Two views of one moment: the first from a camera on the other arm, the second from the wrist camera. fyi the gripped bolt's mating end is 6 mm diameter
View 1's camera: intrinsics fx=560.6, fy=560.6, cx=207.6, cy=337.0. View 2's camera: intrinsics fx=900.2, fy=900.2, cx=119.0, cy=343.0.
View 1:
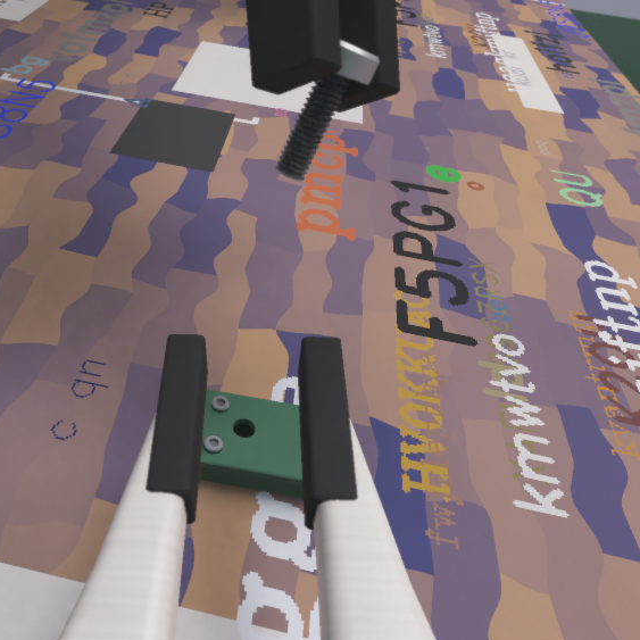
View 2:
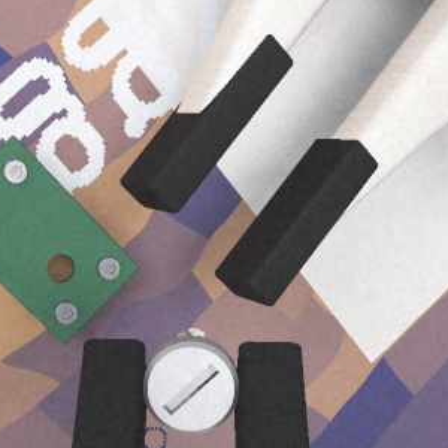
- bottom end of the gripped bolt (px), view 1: (288, 174)
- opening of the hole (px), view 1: (244, 428)
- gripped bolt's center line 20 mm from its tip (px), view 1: (341, 60)
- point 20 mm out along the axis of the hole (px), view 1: (254, 383)
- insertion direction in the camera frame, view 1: [-0.09, 0.69, 0.72]
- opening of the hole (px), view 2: (61, 268)
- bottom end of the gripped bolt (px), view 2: (191, 348)
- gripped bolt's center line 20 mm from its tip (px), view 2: (190, 384)
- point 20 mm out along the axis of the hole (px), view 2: (82, 279)
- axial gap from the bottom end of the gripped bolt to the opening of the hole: 79 mm
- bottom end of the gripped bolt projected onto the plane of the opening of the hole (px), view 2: (67, 277)
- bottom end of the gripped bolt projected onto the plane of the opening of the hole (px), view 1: (235, 425)
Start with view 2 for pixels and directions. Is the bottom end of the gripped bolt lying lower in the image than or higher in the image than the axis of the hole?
lower
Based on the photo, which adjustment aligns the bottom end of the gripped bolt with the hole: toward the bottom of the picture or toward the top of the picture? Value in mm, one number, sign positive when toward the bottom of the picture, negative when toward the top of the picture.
-2
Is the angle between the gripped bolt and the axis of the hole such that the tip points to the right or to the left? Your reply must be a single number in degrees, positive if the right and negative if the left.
21
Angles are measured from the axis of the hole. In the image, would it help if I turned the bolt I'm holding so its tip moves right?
No
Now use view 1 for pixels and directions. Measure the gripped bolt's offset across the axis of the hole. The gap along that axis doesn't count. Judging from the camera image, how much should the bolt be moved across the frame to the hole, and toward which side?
3 mm toward the right
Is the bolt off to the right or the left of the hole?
It's off to the left.
